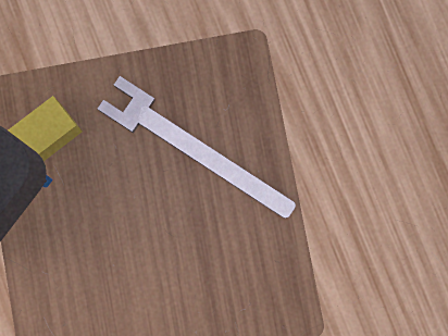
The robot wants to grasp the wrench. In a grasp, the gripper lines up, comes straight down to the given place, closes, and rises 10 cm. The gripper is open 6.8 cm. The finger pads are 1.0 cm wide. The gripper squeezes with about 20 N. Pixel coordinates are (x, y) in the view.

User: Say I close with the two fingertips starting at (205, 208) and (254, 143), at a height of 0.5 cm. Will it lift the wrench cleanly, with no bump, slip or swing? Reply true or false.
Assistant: true
